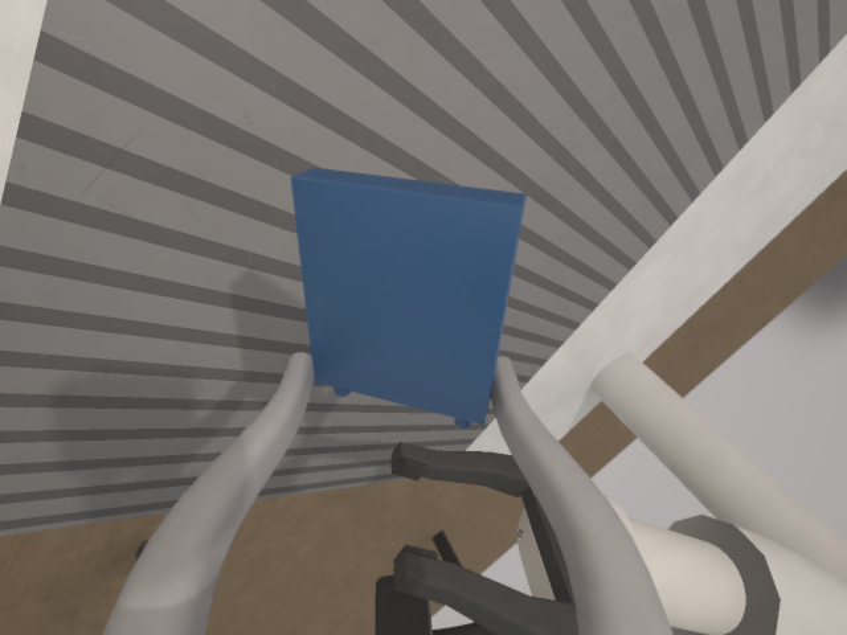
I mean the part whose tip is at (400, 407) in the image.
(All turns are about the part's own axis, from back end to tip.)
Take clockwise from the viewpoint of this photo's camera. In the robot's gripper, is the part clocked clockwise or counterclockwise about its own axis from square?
Clockwise

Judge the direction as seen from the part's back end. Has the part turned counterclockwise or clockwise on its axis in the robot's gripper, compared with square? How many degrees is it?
Clockwise, 19 degrees

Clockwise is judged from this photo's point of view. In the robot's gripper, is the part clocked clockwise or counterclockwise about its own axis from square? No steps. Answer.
Clockwise

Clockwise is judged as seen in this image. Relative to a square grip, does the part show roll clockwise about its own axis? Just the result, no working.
Yes
